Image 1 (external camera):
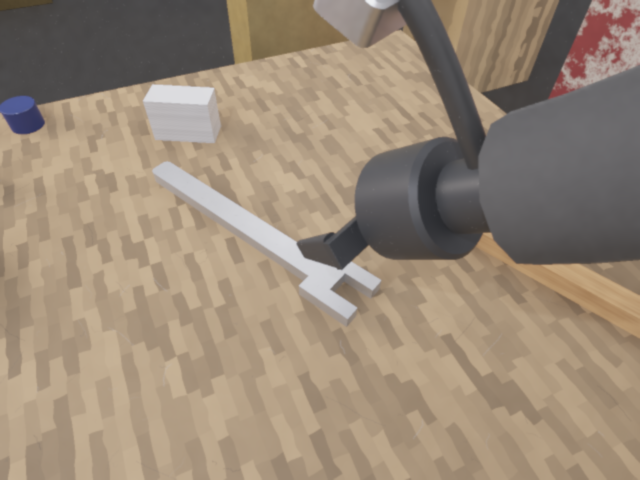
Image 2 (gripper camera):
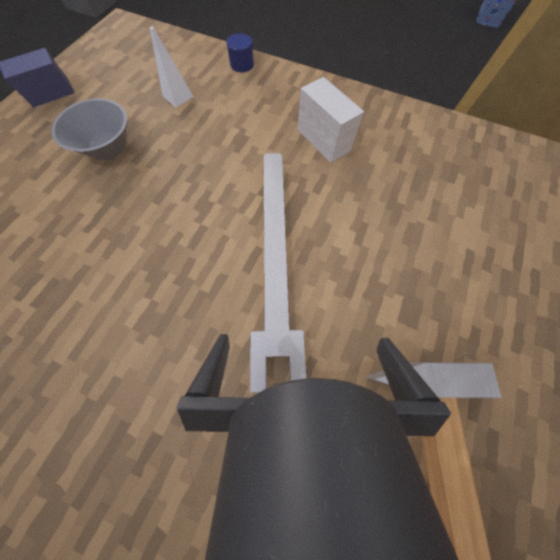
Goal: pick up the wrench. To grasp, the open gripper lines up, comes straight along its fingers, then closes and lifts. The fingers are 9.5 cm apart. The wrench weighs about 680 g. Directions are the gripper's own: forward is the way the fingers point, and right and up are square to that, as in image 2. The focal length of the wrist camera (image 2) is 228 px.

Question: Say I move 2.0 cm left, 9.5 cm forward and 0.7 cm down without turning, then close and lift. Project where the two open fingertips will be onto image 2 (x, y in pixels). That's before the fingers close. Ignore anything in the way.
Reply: [228, 275] and [322, 277]

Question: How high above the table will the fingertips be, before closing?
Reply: 1.3 cm

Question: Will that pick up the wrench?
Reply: Yes.
